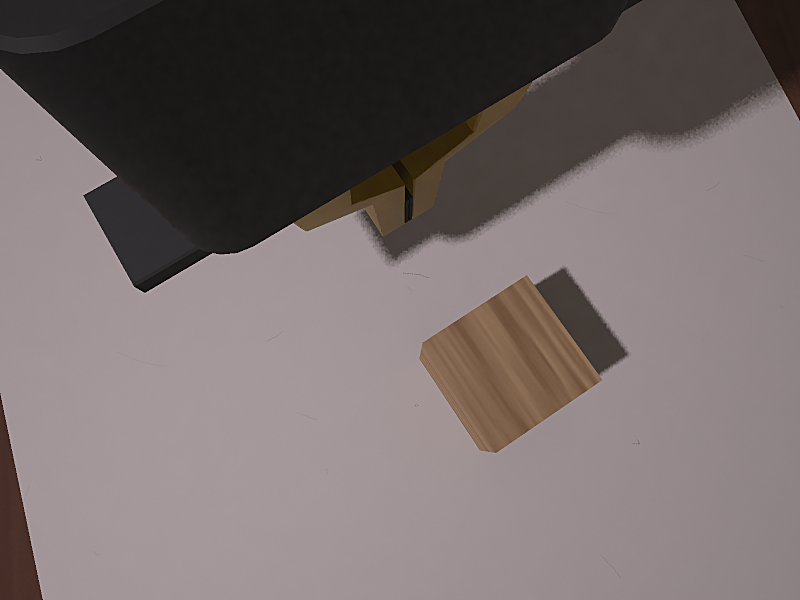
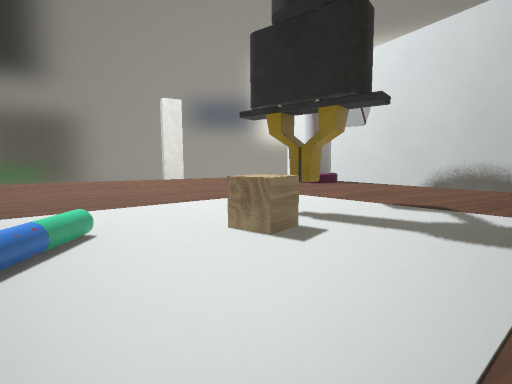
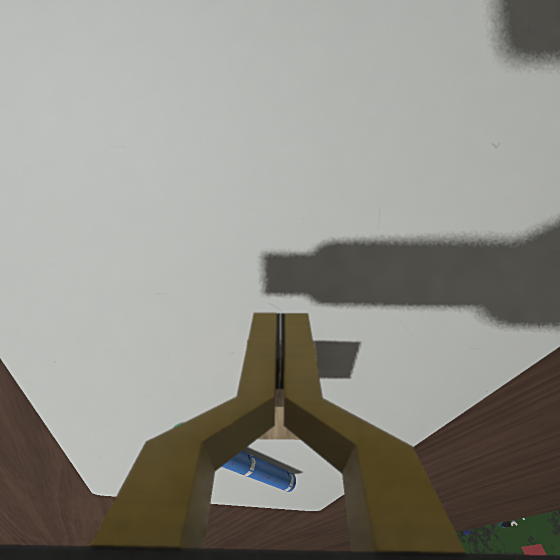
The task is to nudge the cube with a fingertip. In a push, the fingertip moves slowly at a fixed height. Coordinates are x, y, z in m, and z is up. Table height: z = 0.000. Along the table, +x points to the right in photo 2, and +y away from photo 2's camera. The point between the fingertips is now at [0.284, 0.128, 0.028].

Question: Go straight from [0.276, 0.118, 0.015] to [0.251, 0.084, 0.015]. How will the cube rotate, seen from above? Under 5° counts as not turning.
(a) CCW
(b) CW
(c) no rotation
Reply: c

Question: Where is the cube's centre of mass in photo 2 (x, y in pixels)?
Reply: [263, 201]
